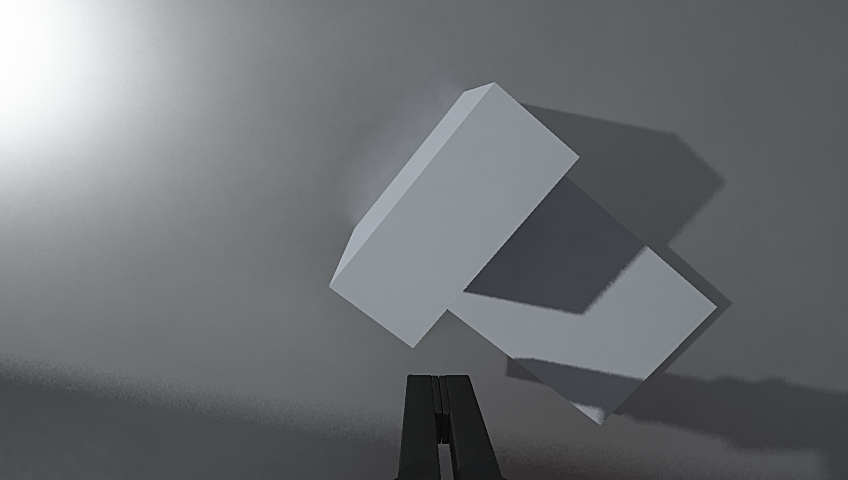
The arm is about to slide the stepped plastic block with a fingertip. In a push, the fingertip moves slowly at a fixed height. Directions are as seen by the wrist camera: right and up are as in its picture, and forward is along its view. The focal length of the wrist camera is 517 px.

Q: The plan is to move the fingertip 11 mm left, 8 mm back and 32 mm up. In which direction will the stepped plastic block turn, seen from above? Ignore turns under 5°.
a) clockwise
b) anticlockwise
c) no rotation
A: a
